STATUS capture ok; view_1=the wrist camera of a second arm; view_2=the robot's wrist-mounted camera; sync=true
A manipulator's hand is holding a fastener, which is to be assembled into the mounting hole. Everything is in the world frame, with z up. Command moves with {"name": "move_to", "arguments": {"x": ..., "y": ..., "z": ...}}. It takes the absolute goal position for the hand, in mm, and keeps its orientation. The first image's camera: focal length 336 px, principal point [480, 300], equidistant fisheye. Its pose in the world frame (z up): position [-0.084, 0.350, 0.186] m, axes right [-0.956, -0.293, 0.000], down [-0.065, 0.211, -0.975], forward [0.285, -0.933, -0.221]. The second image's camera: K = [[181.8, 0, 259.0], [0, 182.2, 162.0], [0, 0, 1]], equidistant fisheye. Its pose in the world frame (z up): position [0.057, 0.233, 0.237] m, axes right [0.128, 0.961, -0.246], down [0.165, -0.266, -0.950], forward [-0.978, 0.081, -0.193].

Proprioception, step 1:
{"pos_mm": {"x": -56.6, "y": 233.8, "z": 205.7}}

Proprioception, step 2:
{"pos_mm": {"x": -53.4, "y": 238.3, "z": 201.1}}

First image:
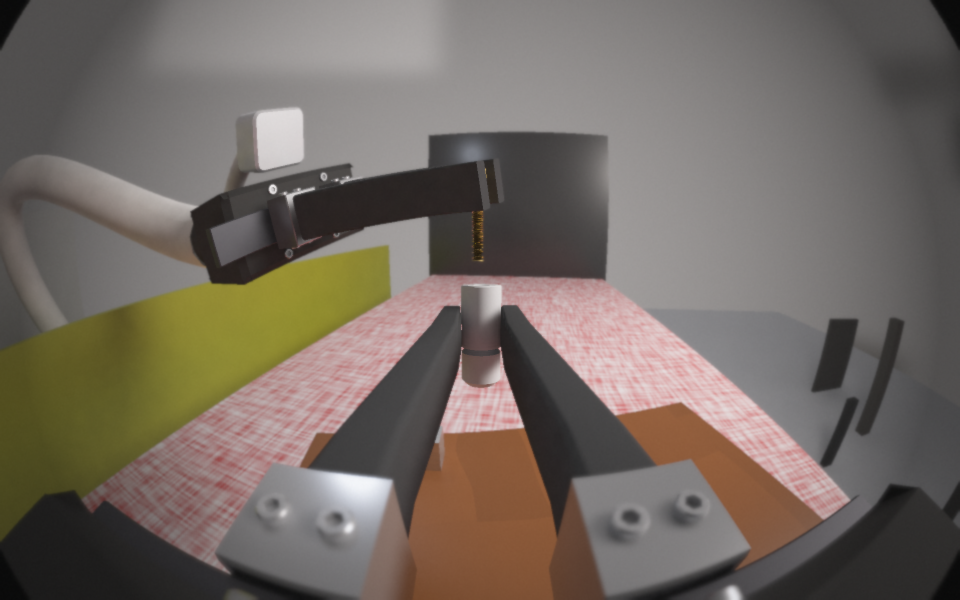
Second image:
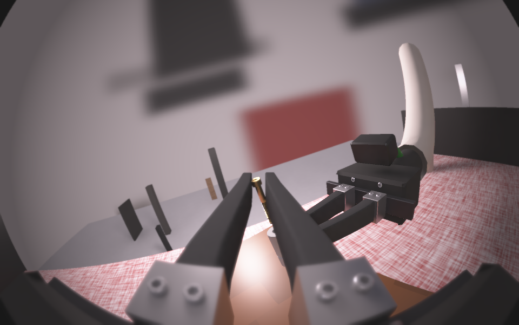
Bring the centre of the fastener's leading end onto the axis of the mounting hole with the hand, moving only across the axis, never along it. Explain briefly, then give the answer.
Now at {"x": -53.4, "y": 238.3, "z": 201.1}
Move by {"x": -1.2, "y": 0.1, "z": 0.1}
x: -53.4 - 1.2 = -54.6
y: 238.3 + 0.1 = 238.4
z: 201.1 + 0.1 = 201.2
Answer: {"name": "move_to", "arguments": {"x": -54.6, "y": 238.4, "z": 201.2}}
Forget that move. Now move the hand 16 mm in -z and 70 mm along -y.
{"name": "move_to", "arguments": {"x": -53.4, "y": 168.3, "z": 185.1}}
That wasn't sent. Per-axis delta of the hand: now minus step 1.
{"x": 3.2, "y": 4.5, "z": -4.6}
